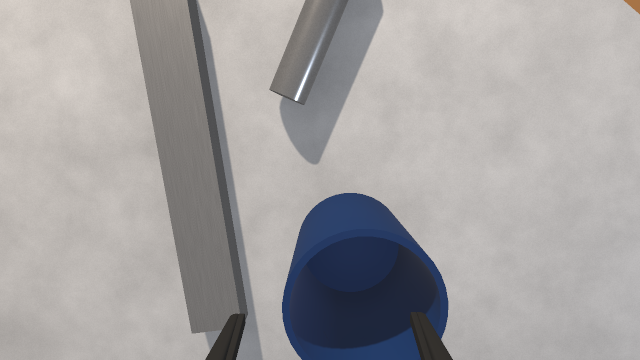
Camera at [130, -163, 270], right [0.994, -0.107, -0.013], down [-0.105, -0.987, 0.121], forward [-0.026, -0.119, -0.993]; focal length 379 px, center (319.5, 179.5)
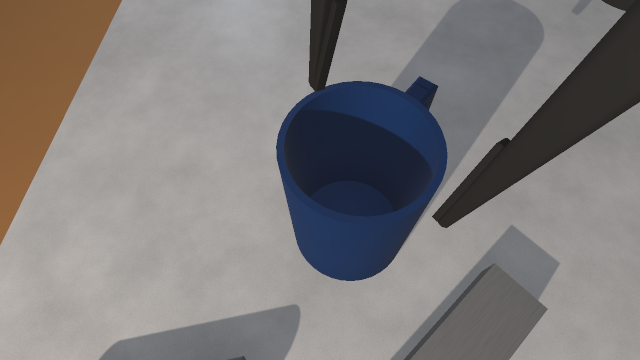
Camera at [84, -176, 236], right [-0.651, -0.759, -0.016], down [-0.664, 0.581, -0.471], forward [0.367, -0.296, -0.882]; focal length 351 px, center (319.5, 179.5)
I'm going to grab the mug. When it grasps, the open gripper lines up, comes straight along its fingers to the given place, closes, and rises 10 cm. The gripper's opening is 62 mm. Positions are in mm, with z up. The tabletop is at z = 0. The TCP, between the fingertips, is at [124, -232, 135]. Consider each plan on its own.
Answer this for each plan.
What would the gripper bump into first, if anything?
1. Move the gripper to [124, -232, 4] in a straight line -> The mug
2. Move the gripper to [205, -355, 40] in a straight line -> The mug
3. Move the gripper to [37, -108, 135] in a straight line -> Nothing
